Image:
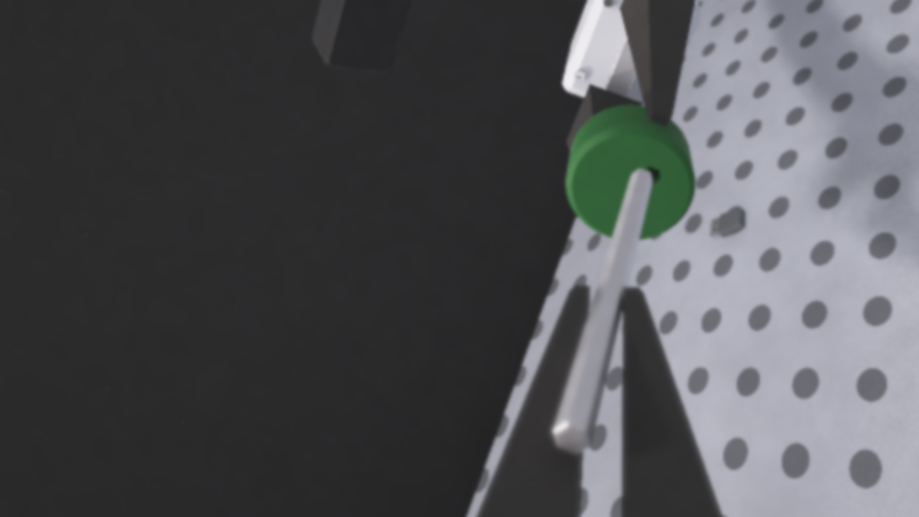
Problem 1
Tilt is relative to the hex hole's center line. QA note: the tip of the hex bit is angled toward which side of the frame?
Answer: Right

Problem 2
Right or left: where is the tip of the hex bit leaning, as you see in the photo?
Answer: right

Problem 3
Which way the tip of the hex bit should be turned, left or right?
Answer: It should be turned to the left.

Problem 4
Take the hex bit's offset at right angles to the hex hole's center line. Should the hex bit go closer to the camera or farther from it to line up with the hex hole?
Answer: Farther

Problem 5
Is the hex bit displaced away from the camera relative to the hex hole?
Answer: No

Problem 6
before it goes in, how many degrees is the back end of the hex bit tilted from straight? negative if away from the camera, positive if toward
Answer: +4°

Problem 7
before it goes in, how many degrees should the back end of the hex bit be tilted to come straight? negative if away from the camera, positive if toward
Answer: -4°

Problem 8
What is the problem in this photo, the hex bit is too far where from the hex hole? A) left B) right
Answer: A

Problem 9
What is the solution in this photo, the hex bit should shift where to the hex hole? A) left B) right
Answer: B

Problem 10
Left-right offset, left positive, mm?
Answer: 2.1 mm
